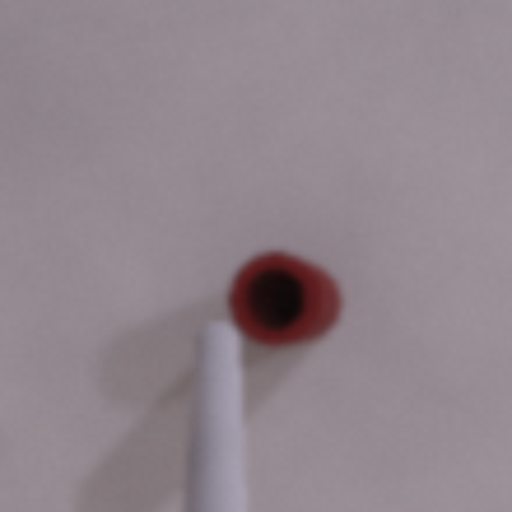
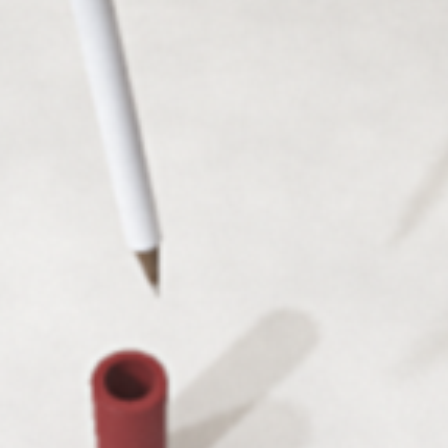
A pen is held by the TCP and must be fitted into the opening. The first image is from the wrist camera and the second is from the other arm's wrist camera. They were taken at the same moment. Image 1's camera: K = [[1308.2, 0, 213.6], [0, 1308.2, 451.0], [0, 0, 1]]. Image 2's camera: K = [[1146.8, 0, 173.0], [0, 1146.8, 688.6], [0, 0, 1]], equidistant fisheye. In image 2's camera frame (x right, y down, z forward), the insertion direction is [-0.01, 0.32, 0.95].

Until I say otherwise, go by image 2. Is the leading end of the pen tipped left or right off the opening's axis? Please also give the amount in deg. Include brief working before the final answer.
Leading end at (157, 297)
50 mm back along its center line: (112, 88)
If it were straight, that would be at (157, 126)
The difference has a component of 45.1 px left
At about 5.6 px/mm, that's 45.1 / 5.6 = 8.1 mm
Its rear end leans asin(8.1 / 50) = 9° that way, so its leading end points right
=> Right, 9 degrees

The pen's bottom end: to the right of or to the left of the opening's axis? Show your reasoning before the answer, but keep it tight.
Leading end at (157, 297), opening at (129, 379)
Gap along the axis ≈ 25.9 mm
Pushed straight in, it lands at (157, 365)
Its miss has a component of 28.3 px right
Scale that way ≈ 4.38 px/mm
Offset = 28.3 / 4.38 = 6.5 mm
=> Right

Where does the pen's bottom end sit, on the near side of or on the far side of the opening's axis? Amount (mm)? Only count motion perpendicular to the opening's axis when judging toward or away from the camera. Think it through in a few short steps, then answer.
Leading end at (157, 297), opening at (129, 379)
Gap along the axis ≈ 25.9 mm
Pushed straight in, it lands at (157, 365)
Its miss has a component of 13.4 px to the far side
Scale that way ≈ 3.58 px/mm
Offset = 13.4 / 3.58 = 3.7 mm
=> Far side, 3.7 mm

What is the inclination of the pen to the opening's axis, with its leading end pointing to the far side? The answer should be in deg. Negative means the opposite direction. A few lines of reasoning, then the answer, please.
If it were straight, the pen would be seen about 38° from end-on
It's seen about 54° from end-on
Its rear end leans 54 - 38 = 16° to the far side, so its leading end points to the near side
=> -16
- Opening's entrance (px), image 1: (274, 299)
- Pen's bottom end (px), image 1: (217, 318)
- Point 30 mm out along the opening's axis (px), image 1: (251, 295)
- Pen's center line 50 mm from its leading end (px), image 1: (216, 415)
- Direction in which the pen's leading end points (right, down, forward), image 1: [0.01, -0.36, 0.93]
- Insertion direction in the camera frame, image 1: [0.18, -0.10, 0.98]
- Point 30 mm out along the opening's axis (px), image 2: (126, 299)
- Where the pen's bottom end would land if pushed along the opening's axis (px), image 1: (241, 319)

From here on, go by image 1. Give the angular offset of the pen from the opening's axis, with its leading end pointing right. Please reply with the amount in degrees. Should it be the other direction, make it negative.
-9

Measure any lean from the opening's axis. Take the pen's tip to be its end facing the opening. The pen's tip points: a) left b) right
a
